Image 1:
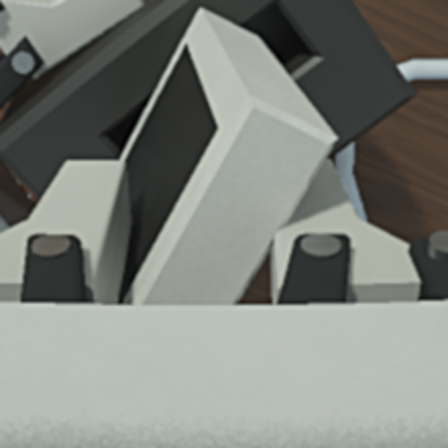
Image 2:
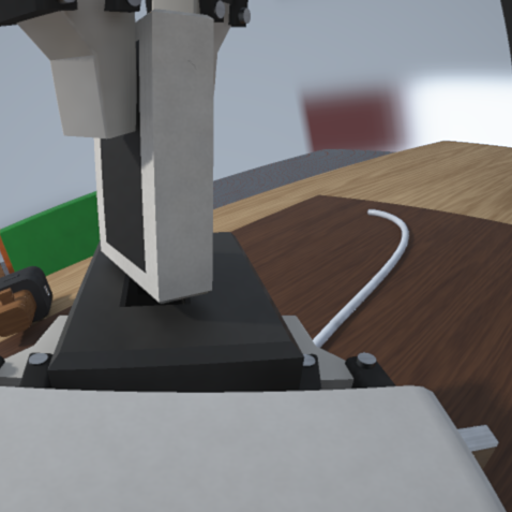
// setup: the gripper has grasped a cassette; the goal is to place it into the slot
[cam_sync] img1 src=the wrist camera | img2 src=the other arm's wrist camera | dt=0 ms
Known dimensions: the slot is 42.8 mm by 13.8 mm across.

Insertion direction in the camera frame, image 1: [-0.12, -0.38, 0.92]
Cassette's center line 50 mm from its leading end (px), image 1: (206, 231)
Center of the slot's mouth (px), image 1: (209, 96)
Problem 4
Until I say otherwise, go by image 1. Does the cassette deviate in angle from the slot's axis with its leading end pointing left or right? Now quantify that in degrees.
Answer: Left, 2°
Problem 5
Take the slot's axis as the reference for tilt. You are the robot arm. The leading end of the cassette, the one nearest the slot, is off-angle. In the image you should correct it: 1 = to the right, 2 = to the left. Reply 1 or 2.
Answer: 1
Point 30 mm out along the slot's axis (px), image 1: (225, 155)
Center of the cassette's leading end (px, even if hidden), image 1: (178, 114)
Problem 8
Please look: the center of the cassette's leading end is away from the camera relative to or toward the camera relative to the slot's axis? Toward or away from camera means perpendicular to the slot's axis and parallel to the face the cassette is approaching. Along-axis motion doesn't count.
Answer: Away
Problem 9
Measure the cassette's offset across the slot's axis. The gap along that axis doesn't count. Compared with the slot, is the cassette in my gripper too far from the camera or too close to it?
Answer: It's too far from the camera.
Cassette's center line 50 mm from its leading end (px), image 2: (142, 66)
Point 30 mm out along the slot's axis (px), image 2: (151, 155)
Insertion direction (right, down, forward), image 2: [0.00, 0.88, 0.48]
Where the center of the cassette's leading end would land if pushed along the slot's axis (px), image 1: (177, 111)
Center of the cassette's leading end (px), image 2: (148, 270)
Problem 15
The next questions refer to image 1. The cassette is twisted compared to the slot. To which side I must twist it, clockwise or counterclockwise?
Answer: Clockwise
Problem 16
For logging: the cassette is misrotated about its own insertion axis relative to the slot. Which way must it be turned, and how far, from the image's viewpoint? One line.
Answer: clockwise 24 degrees
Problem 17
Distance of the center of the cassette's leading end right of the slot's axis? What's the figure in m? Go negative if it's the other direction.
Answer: -0.0068
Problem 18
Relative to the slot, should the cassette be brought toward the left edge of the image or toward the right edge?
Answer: It should be brought toward the right edge.
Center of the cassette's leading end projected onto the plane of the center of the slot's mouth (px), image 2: (148, 277)
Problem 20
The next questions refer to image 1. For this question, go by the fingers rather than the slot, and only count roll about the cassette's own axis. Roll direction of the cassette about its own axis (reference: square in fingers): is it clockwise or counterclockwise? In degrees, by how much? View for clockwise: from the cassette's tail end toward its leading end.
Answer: Clockwise, 30°
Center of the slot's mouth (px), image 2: (155, 267)
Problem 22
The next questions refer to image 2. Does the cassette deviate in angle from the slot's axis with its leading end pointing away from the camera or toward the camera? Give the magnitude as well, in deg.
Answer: Toward, 2°
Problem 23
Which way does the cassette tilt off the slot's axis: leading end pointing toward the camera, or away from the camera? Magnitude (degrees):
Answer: Toward, 2°
